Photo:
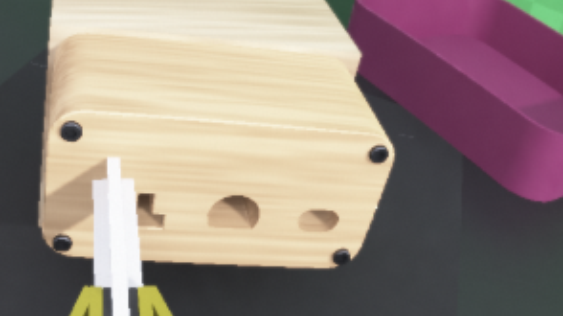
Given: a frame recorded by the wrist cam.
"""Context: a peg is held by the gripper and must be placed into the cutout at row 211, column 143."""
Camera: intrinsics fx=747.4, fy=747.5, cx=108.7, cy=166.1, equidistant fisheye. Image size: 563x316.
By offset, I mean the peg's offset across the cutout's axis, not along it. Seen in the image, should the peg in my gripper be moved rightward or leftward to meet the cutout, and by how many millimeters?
Rightward, 7.0 mm
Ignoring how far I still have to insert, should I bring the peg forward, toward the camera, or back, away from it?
I should bring it back.
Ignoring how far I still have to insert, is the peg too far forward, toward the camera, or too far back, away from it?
It's too far forward.
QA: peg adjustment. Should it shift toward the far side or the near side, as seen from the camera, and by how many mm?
Far side, 12.5 mm
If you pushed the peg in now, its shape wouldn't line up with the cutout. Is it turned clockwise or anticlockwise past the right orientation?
It's turned anticlockwise past it.
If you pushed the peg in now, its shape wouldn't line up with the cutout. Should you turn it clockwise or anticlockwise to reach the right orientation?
Turn it clockwise.
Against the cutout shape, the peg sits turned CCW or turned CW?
CCW
